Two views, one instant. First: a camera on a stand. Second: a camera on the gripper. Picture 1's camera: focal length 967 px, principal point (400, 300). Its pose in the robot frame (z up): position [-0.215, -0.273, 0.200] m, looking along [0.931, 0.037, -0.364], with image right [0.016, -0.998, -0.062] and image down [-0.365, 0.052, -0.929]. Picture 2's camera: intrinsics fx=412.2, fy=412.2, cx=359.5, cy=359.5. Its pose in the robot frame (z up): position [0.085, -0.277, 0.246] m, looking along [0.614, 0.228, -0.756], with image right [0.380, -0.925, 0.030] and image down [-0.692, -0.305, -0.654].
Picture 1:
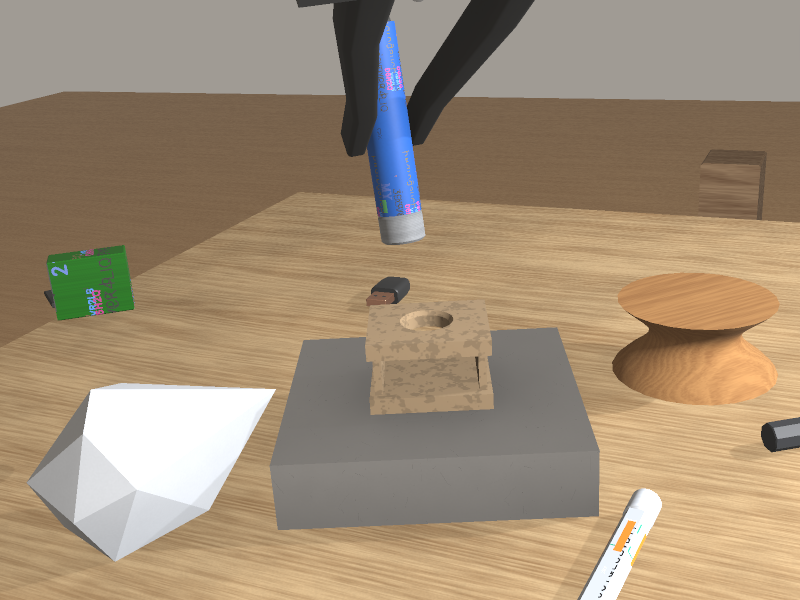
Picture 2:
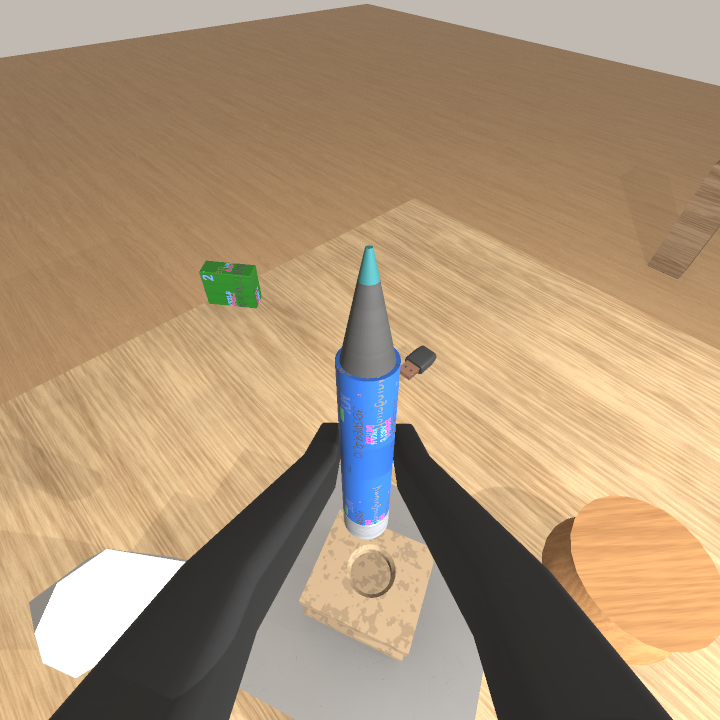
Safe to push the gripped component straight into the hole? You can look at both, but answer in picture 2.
No. Swing the gripped component's upper end 3° right and 8° toward the camera, pivoting on its leading end. Shift the gripped component 5.1 mm right and 10.0 mm toward the camera. Then slide it straight in.
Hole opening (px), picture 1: (426, 320)
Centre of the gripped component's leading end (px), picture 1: (403, 240)
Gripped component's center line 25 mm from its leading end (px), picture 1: (394, 176)
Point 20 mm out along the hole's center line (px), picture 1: (423, 271)
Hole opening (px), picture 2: (371, 570)
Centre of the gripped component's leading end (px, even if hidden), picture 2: (366, 519)
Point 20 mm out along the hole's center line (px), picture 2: (373, 556)
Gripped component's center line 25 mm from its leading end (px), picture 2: (366, 482)
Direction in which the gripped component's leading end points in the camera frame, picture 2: [0.00, 0.76, 0.65]
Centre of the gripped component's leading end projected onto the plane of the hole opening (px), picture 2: (363, 543)
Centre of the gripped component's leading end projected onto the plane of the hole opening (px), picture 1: (408, 312)
